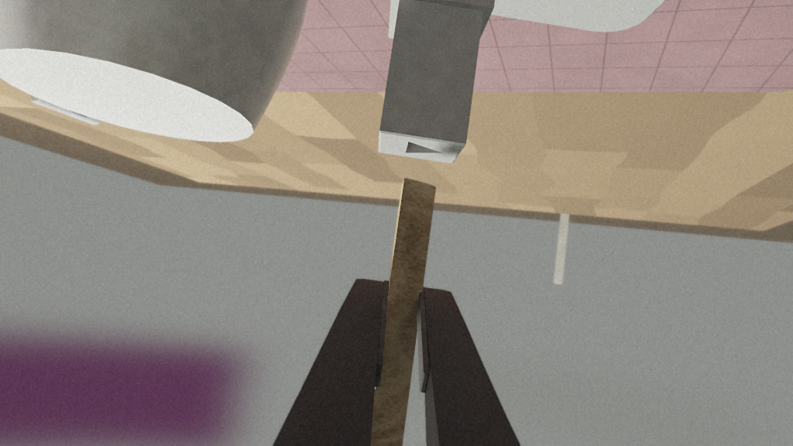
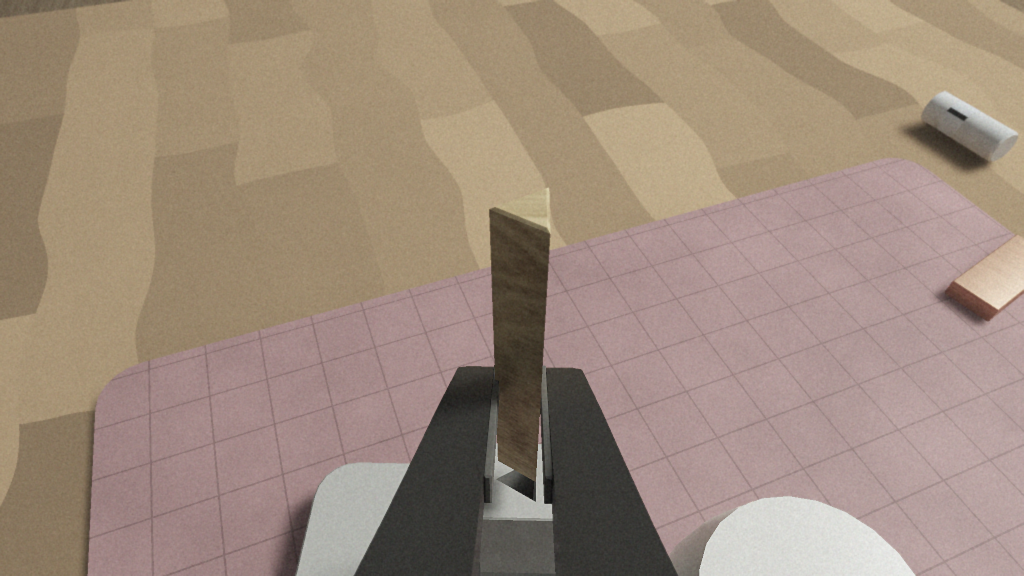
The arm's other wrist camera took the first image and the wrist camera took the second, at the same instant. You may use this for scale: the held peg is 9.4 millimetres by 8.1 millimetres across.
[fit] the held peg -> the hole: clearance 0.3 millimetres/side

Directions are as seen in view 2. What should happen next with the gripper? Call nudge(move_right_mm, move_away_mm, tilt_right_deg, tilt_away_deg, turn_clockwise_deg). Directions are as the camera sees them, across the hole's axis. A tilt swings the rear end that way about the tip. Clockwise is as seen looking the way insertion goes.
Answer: nudge(0.0, 0.0, 0, 0, 0)
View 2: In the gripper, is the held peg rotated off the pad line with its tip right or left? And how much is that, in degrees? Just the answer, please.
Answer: 0°
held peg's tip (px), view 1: (414, 182)
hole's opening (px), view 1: (418, 149)
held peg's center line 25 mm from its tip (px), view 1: (400, 285)
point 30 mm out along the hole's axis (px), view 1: (401, 271)
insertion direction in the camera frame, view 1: [0.14, -0.98, 0.12]
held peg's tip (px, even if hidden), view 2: (523, 462)
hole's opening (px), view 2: (522, 479)
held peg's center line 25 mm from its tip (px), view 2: (524, 398)
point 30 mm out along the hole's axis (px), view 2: (525, 407)
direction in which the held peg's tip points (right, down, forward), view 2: [0.00, 0.67, 0.74]
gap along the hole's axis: 8 mm
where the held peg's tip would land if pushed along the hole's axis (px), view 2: (522, 479)
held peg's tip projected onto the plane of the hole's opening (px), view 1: (418, 149)
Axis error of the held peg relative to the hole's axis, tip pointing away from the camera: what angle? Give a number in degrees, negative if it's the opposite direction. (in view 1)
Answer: 0
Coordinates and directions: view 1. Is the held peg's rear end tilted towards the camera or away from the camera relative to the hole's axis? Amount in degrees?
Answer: 0°
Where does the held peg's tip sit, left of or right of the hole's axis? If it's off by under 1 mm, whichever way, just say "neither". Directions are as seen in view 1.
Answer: neither
